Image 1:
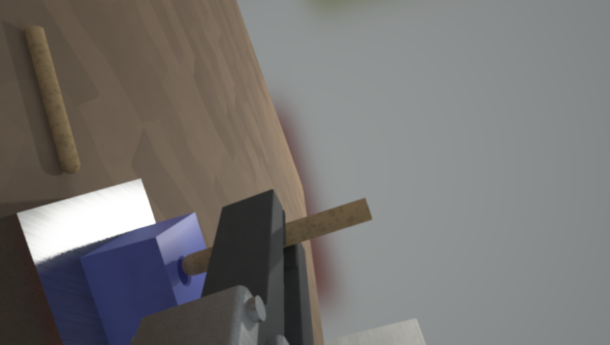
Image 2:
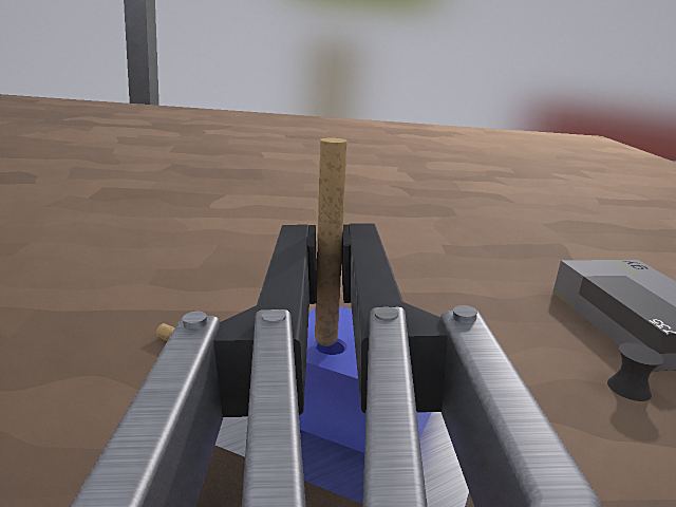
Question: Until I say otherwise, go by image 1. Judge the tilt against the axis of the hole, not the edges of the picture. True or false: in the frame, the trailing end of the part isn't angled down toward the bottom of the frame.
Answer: True
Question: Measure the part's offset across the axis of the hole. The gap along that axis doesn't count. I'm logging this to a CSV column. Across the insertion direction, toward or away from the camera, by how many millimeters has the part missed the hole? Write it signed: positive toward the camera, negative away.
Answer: 0.8
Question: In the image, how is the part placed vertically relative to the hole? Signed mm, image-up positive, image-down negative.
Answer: +1.2 mm
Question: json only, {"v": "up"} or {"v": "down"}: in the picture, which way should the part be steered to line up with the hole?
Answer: {"v": "down"}
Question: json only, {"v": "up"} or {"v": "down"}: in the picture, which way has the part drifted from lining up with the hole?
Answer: {"v": "up"}
